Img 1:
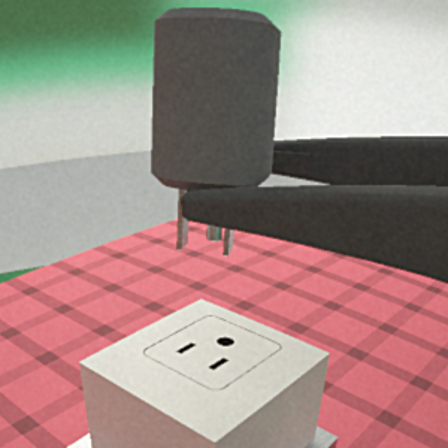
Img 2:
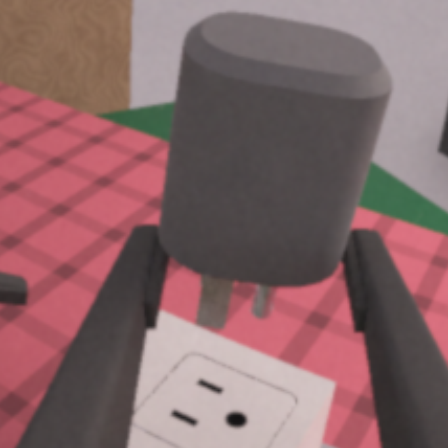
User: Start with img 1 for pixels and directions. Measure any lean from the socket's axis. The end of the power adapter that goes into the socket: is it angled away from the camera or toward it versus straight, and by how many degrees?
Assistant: Toward the camera, 5°
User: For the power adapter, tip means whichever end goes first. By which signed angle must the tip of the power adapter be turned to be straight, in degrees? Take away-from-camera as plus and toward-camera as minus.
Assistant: +5°
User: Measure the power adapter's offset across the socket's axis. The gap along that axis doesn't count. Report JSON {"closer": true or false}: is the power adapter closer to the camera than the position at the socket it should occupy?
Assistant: {"closer": false}
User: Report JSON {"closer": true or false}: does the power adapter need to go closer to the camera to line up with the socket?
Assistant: {"closer": true}
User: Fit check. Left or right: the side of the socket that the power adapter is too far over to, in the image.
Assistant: Left
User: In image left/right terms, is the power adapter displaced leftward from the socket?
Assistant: Yes
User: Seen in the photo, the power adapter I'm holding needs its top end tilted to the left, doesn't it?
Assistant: Yes
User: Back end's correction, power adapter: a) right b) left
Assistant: b
